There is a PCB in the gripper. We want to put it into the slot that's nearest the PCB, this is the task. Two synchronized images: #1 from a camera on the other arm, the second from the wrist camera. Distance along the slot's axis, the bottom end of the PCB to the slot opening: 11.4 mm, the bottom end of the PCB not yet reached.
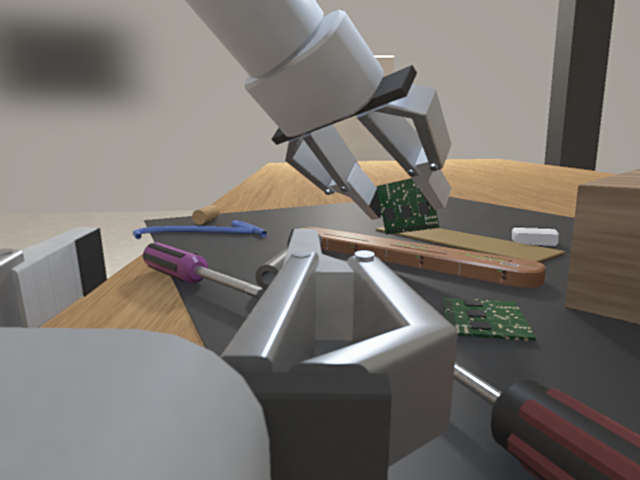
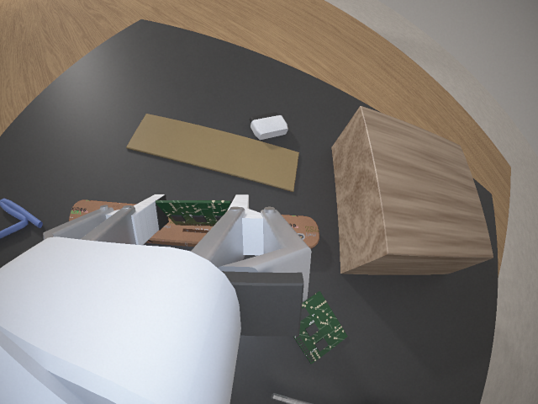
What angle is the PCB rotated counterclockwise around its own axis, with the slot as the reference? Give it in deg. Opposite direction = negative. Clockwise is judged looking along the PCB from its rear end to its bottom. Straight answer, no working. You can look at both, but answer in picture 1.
-2

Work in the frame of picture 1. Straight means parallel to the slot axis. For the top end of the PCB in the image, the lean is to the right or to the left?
left

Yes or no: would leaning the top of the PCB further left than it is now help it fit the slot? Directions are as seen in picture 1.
no

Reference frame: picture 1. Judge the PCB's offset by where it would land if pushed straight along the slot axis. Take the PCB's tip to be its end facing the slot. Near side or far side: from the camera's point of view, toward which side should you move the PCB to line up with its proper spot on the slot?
Near side

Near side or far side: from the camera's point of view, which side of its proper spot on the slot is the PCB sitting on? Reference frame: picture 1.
Far side

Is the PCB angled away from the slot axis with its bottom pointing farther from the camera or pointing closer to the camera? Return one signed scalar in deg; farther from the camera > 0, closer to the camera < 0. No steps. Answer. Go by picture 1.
-7

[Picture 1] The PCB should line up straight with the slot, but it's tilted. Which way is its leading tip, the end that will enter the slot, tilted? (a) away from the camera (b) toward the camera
b

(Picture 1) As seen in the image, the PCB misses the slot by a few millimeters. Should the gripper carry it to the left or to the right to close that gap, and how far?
To the right, 4.1 mm

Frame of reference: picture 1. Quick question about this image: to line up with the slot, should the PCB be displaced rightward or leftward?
It should be displaced rightward.
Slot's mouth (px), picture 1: (417, 249)
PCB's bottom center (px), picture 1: (411, 231)
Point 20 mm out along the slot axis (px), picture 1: (417, 220)
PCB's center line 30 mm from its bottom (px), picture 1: (403, 188)
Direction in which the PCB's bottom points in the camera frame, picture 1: [0.19, 0.98, 0.07]
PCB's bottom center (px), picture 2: (206, 225)
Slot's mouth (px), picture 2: (213, 232)
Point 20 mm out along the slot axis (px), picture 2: (214, 222)
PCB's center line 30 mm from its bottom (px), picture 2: (193, 205)
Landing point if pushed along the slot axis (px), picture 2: (206, 230)
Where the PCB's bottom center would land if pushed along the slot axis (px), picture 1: (411, 247)
